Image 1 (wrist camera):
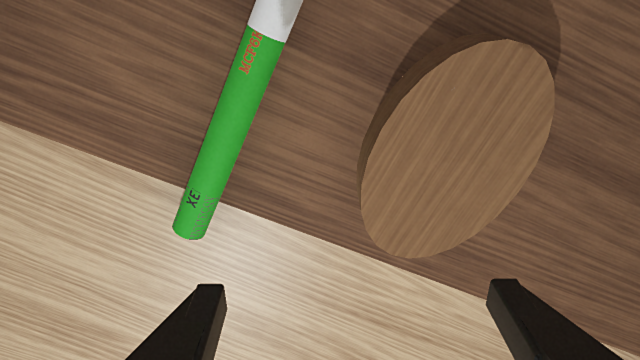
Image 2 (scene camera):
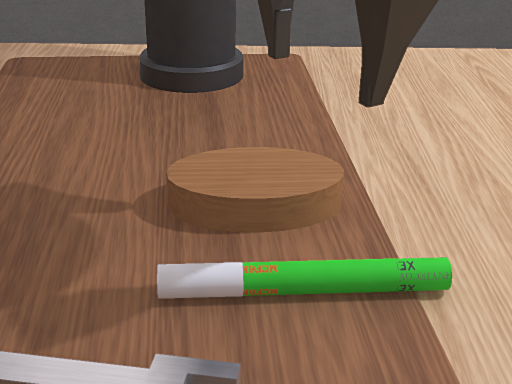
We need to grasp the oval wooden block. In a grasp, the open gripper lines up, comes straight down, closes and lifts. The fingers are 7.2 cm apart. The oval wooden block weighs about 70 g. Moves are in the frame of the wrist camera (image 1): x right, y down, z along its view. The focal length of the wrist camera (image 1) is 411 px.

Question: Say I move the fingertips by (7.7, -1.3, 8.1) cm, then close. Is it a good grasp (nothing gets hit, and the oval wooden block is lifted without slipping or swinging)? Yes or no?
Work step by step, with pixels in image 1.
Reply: Open fingertips: (427, 220) and (579, 218)
Their height above the table: 1.2 cm
Way in: a finger hits the oval wooden block at (416, 238).
Answer: No

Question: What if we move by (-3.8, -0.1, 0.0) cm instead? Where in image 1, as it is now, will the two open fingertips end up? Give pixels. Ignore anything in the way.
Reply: (87, 293) and (348, 288)

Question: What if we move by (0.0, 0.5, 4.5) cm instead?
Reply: (252, 276) and (439, 273)

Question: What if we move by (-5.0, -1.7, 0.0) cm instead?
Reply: (46, 235) and (307, 231)

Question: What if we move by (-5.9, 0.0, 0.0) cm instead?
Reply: (10, 296) and (271, 292)

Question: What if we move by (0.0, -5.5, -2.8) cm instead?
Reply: (194, 70) and (542, 64)
